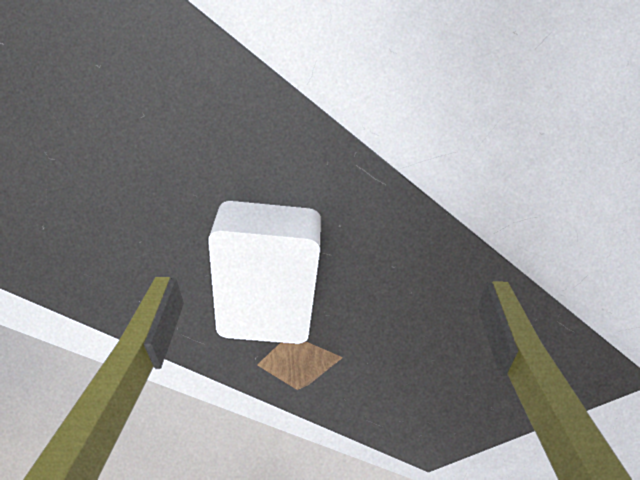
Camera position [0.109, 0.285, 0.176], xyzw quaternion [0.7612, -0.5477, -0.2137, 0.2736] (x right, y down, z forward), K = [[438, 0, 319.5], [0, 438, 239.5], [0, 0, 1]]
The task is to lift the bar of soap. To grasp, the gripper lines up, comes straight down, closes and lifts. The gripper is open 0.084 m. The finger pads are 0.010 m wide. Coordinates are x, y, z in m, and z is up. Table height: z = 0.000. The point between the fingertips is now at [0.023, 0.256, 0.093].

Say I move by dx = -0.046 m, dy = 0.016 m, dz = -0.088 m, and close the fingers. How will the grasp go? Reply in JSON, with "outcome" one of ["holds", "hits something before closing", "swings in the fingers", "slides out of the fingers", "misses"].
{"outcome": "slides out of the fingers"}
